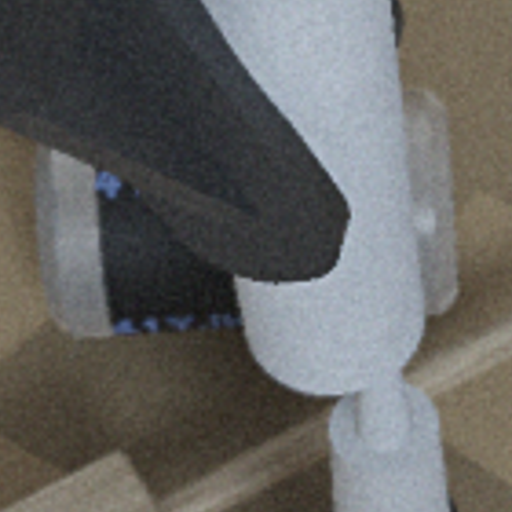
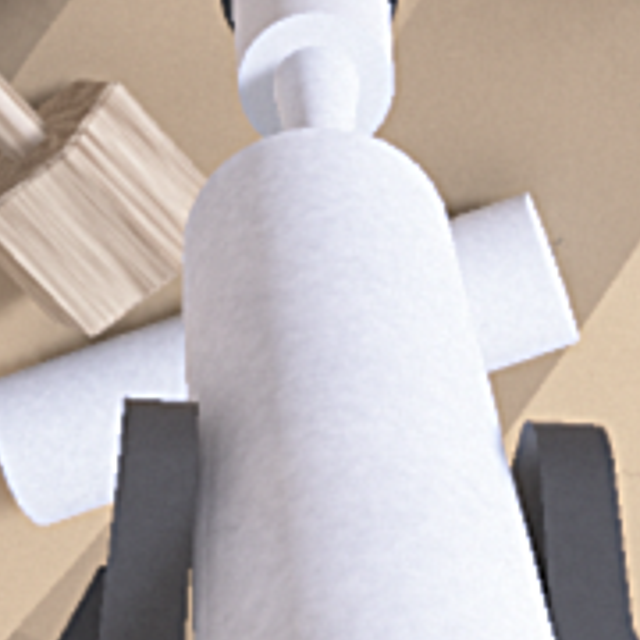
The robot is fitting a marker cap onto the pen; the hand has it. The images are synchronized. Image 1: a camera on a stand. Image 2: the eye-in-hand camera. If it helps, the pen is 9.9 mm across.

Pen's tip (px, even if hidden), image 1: (377, 354)
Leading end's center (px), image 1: (335, 318)
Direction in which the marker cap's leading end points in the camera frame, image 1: [0.02, 0.53, 0.85]
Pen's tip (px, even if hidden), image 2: (320, 160)
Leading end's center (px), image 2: (316, 247)
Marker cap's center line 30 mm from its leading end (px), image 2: (361, 572)
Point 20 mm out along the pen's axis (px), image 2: (331, 334)
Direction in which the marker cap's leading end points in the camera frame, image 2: [-0.09, -0.43, 0.90]
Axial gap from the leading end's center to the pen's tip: 4.1 mm
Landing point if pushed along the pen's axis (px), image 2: (314, 214)
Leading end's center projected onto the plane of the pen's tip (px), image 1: (338, 347)
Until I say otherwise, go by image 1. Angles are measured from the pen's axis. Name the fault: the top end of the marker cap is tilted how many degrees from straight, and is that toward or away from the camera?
2 degrees toward the camera
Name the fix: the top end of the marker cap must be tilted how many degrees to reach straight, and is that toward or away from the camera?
2 degrees away from the camera
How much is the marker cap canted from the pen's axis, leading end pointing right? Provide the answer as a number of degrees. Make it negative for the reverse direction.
1
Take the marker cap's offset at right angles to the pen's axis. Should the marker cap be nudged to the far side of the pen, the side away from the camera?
No
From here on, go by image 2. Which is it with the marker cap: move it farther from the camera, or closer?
Move it closer to the camera, 3.1 mm.
